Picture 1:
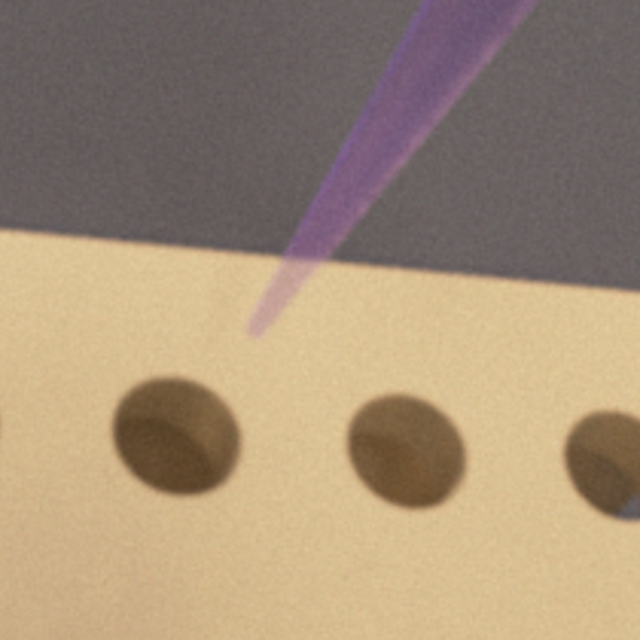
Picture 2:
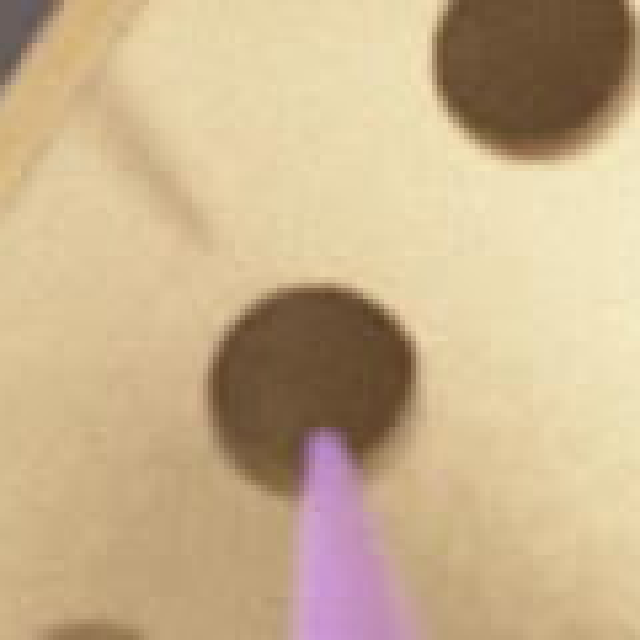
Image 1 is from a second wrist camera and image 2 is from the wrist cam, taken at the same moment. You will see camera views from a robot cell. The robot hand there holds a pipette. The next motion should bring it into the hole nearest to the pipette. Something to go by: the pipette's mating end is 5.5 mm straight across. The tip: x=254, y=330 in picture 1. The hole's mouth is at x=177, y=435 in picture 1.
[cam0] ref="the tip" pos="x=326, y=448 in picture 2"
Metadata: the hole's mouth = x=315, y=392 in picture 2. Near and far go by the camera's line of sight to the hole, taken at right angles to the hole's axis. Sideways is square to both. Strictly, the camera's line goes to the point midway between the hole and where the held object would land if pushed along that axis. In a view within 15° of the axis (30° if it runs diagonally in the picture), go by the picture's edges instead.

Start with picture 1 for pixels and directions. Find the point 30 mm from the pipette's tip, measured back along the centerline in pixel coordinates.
x=433, y=65
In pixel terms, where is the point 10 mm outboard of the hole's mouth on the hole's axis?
x=226, y=362
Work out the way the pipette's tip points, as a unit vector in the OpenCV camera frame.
[-0.45, 0.54, 0.72]
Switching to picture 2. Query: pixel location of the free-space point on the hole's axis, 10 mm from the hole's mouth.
x=323, y=448
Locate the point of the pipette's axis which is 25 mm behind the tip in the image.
x=353, y=625
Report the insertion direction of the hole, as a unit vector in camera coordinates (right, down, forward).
[-0.10, 0.00, 0.99]
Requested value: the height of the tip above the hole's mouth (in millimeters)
13 mm
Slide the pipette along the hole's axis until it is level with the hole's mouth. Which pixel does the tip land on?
x=315, y=372
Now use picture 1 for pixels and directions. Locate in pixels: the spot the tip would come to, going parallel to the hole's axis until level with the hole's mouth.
x=187, y=430
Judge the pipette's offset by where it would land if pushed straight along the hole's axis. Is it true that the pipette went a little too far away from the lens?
Yes
